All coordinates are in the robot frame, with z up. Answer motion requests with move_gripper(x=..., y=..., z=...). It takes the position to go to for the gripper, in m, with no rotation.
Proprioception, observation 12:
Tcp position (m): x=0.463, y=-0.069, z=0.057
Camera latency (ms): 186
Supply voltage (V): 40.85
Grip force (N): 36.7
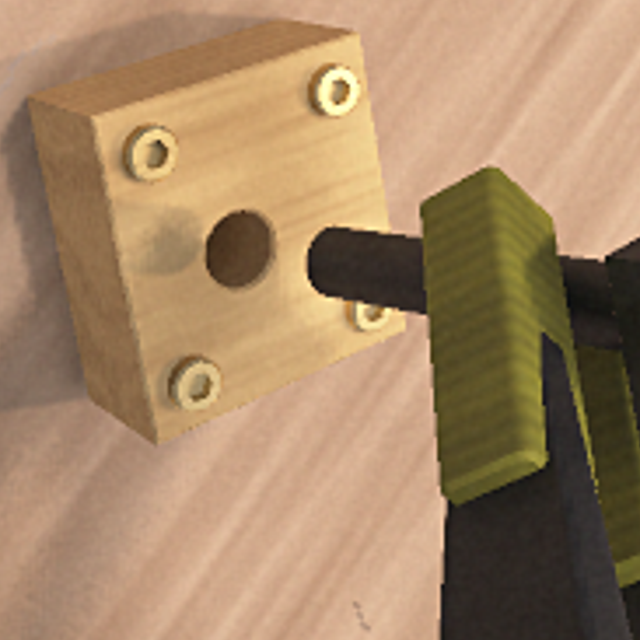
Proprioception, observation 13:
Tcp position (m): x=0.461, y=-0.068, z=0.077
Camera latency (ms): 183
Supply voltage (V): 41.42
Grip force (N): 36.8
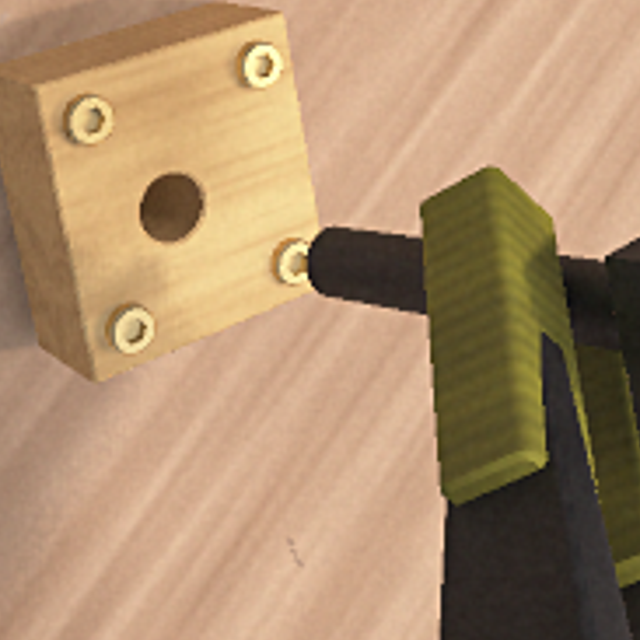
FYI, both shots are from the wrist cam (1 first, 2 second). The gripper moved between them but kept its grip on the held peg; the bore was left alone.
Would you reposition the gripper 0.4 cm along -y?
move_gripper(x=0.461, y=-0.072, z=0.077)
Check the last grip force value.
36.8 N
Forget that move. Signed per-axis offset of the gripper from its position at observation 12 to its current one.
x=-0.002, y=0.001, z=0.020
